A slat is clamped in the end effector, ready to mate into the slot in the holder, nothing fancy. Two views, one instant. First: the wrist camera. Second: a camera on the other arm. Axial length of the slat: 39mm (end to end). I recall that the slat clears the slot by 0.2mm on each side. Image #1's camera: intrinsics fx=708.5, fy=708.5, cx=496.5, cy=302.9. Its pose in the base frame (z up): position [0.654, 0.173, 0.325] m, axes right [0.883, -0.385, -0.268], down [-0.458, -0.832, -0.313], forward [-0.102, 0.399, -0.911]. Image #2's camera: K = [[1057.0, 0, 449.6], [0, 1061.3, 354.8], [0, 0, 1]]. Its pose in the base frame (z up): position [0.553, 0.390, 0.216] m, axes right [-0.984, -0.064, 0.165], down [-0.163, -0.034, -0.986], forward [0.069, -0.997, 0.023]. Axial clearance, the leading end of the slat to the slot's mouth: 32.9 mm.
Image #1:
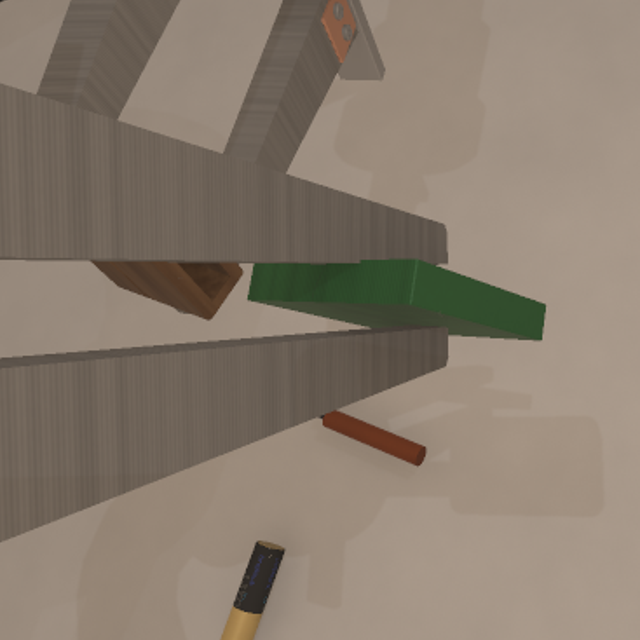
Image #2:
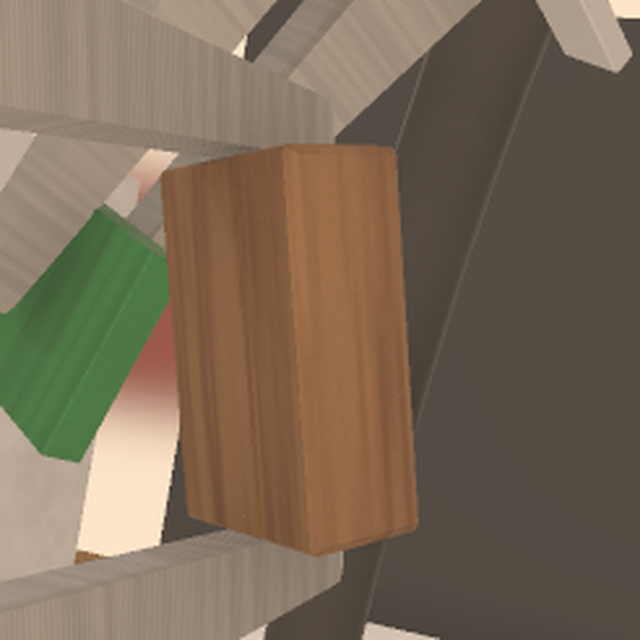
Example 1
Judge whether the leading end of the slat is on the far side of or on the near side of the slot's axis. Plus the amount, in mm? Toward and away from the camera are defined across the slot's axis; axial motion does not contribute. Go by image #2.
0.7 mm to the far side
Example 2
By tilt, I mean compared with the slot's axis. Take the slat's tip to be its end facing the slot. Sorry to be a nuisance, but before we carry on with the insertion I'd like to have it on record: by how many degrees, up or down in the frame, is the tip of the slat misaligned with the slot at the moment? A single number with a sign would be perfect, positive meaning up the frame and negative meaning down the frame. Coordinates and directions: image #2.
-23°
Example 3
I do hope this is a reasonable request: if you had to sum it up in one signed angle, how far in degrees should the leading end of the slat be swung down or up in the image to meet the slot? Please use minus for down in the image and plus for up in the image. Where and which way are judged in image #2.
+23°
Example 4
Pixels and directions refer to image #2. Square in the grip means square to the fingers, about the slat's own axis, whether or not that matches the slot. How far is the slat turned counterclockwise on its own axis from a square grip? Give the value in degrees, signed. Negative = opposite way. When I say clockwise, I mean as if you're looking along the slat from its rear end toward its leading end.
-13
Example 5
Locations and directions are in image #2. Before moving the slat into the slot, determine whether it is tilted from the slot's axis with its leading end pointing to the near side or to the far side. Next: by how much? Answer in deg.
7° to the far side
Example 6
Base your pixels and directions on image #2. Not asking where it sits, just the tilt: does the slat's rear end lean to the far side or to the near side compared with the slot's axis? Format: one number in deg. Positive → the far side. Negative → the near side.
-7
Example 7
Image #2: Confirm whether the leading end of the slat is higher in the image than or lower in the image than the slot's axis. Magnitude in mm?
3.7 mm lower
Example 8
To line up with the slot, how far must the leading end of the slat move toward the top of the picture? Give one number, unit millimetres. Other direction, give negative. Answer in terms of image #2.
+3.7
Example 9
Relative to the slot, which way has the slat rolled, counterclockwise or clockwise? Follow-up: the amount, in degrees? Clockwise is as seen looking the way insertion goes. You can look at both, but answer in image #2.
24° counterclockwise
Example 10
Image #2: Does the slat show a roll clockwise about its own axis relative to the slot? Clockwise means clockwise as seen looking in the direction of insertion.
No
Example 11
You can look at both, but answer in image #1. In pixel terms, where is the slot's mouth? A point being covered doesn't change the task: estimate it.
(182,244)
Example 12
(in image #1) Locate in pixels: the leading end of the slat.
(325,300)
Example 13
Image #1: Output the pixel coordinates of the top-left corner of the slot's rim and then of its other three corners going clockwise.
(147,175), (230,276), (212,301), (123,203)
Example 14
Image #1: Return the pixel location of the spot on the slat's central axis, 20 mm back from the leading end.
(400,302)
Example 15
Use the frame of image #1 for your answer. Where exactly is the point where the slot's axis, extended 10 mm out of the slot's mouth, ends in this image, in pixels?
(222,257)
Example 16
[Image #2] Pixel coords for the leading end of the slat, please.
(115,361)
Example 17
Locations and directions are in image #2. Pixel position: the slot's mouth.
(225,341)
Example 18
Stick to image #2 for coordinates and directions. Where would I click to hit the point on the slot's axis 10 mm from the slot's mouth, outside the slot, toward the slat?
(187,339)
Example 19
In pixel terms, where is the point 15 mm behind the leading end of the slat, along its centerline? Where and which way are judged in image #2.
(71,318)
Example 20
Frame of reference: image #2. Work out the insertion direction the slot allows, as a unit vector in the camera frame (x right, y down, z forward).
[0.66, 0.04, -0.75]
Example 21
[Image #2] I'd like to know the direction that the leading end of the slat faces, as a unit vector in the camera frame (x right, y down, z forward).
[0.65, 0.43, -0.62]
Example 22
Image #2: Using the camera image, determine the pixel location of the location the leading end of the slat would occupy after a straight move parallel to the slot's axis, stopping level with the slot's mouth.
(228,371)
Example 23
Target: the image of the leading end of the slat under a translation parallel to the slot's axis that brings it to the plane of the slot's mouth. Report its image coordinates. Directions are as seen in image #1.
(191,254)
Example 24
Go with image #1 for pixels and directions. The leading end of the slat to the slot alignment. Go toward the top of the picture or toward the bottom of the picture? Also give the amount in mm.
1.5 mm up
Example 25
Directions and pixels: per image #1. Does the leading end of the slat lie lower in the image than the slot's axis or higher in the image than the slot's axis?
Lower
